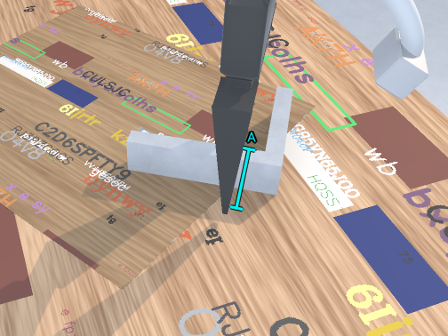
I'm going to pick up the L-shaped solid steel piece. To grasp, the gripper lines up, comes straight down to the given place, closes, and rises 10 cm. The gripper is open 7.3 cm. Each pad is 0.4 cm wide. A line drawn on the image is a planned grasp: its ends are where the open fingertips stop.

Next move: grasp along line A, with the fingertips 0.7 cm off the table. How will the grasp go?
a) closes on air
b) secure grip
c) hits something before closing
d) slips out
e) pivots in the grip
b
